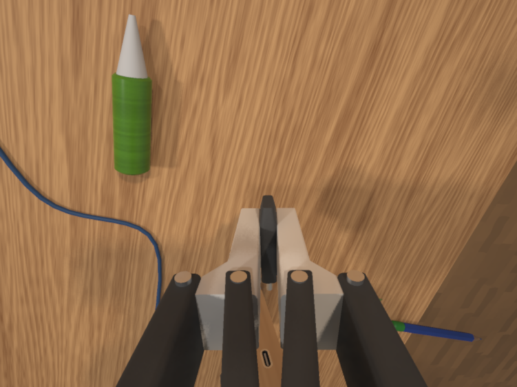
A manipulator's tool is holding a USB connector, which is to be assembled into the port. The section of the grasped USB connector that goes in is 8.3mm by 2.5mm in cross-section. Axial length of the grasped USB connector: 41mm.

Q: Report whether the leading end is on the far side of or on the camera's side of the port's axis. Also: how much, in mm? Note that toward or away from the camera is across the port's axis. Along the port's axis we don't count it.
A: 4 mm to the far side

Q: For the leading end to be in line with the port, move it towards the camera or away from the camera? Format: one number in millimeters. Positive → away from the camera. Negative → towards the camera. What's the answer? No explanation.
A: -4

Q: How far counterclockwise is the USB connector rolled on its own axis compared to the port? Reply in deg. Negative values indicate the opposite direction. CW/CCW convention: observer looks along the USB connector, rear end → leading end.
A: -14

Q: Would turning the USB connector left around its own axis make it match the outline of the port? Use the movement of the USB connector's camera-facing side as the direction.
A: no

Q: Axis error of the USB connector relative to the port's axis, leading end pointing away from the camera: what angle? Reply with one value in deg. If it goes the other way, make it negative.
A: 1

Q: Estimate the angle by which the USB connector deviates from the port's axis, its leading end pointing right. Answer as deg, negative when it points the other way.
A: 0
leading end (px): (269, 283)
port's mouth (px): (266, 358)
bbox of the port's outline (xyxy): [261, 350, 270, 366]
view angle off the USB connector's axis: 46 degrees
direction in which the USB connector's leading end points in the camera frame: [0.02, 0.88, 0.48]
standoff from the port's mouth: 43 mm
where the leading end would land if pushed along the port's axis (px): (270, 350)
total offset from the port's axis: 5 mm
